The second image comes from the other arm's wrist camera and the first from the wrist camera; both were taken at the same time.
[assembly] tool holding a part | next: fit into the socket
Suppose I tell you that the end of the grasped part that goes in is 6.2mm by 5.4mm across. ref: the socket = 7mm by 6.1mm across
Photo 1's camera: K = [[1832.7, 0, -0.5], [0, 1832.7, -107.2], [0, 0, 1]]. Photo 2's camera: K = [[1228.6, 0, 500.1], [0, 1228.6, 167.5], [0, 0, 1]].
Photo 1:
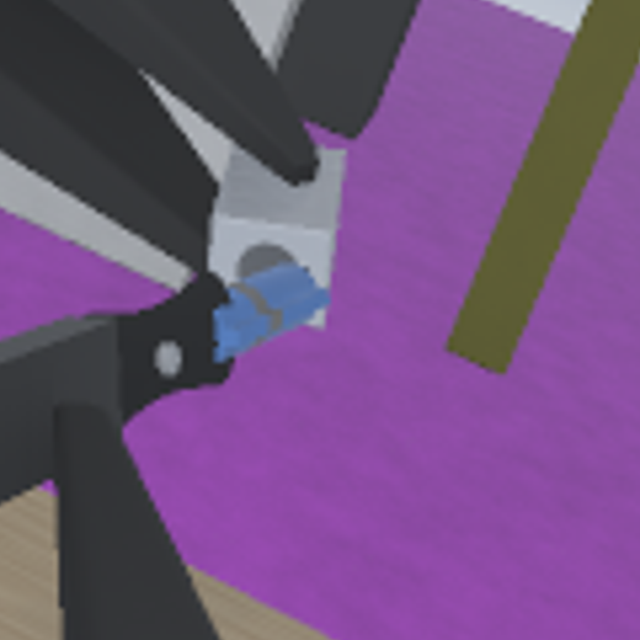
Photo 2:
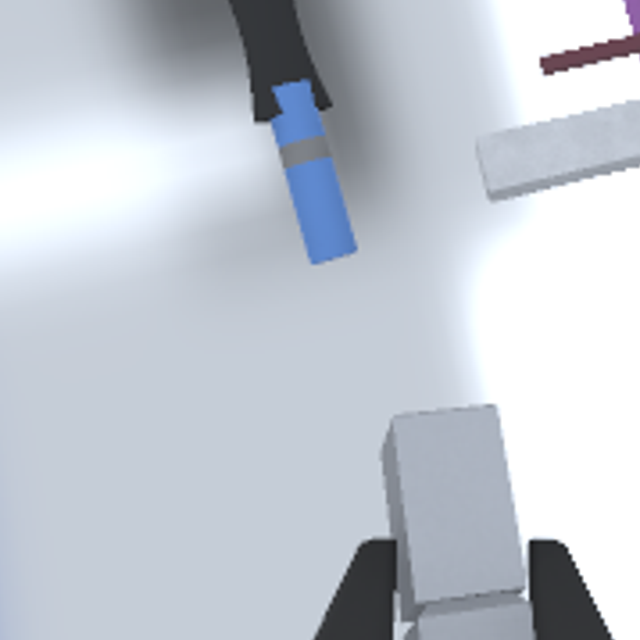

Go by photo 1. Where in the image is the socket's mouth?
(267, 273)

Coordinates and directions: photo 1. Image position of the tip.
(292, 294)

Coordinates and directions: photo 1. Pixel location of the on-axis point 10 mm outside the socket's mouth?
(258, 318)

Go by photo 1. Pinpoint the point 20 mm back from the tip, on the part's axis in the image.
(191, 337)

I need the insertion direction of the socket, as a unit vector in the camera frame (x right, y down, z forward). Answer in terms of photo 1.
[0.23, -0.23, 0.95]

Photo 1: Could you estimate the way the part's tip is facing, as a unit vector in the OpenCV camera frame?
[0.53, 0.02, 0.85]

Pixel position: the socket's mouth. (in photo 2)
(436, 425)

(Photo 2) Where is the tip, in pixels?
(334, 258)

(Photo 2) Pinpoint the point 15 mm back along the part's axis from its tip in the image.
(297, 126)

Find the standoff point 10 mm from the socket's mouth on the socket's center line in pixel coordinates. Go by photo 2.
(423, 332)

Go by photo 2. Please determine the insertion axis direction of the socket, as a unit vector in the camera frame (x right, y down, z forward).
[0.16, 0.88, -0.44]

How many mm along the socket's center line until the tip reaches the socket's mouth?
20.5 mm

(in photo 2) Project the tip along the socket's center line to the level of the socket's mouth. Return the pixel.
(355, 443)

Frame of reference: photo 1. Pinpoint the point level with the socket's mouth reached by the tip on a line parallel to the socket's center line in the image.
(308, 203)

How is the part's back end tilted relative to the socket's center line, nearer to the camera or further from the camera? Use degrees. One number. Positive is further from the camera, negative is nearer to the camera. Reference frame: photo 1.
-10

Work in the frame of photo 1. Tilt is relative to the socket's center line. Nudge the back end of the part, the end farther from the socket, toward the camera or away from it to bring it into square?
Away from it

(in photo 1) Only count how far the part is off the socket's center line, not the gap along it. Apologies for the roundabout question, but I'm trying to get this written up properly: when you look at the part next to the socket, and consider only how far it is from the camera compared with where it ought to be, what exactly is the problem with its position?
It's too close to the camera

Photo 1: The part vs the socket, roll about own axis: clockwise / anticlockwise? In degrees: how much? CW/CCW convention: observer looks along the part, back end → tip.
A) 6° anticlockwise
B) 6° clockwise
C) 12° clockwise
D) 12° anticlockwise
D

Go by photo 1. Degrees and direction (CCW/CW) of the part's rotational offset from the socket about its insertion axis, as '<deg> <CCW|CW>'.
12 CCW

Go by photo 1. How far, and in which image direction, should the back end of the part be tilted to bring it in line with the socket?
21° to the right

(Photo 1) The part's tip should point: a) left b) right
a
